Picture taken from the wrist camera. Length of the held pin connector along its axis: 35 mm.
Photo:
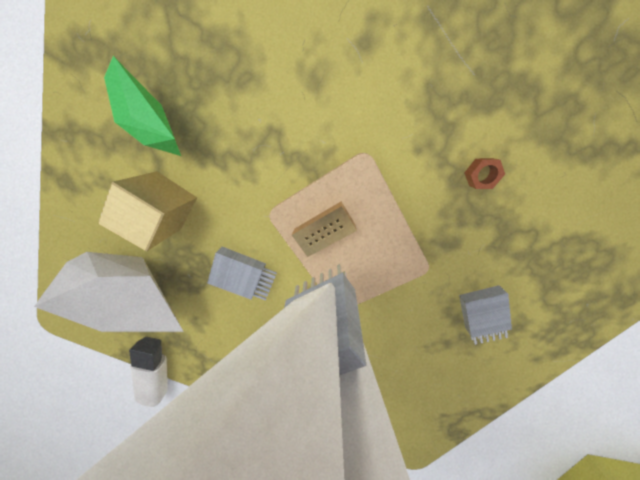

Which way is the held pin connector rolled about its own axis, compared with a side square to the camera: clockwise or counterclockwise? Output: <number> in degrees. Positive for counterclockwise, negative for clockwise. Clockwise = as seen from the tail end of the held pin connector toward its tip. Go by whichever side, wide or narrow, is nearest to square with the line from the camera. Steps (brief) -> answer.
Across its tip, its midline runs from [299, 289] to [342, 268]
Square to the camera, that would run from [294, 278] to [346, 280]
So it's rolled about 34° counterclockwise
Answer: +34
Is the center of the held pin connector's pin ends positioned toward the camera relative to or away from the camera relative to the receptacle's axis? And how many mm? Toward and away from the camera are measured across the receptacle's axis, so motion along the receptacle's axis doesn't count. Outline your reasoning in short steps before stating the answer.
Tip at [320, 279], receptacle at [323, 233]
Gap along the axis ≈ 34.9 mm
Pushed straight in, it lands at [324, 239]
Its miss has a component of 6.5 px away from the camera
Scale that way ≈ 1.89 px/mm
Offset = 6.5 / 1.89 = 3.4 mm
Answer: 3.4 mm away
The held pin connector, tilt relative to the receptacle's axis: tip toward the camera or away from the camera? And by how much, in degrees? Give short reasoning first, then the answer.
Tip at [320, 279]
10 mm back along its center line: [319, 298]
If it were straight, that would be at [318, 296]
The difference has a component of 2.0 px away from the camera
At about 2.52 px/mm, that's 2.0 / 2.52 = 0.8 mm
Its tail end leans asin(0.8 / 10) = 5° that way, so its tip points toward the camera
Answer: 5 degrees toward
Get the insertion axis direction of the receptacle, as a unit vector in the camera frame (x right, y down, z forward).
[0.06, -0.41, 0.91]
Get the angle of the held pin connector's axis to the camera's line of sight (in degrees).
38
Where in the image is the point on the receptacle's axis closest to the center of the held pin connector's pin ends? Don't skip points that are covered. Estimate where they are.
[319, 271]
